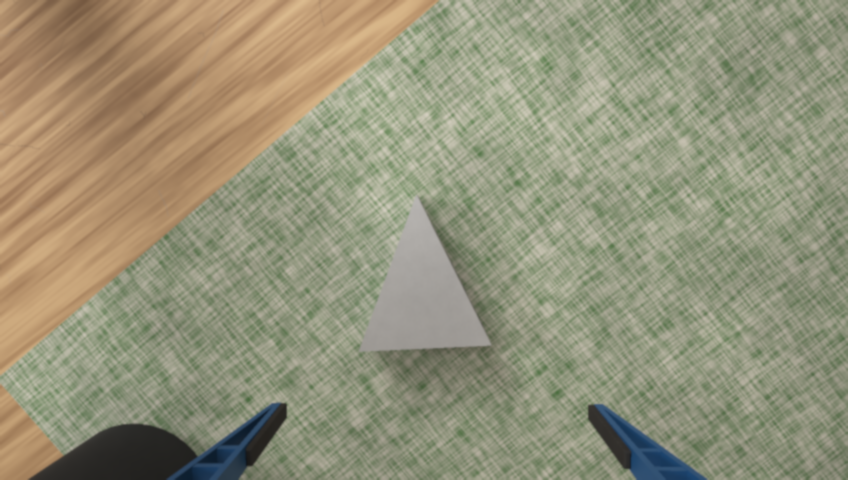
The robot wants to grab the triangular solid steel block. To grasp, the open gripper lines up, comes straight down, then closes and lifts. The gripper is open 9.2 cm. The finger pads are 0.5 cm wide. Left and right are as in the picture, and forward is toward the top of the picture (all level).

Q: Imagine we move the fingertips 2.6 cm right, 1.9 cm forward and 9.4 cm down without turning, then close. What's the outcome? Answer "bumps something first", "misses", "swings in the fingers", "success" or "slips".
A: bumps something first
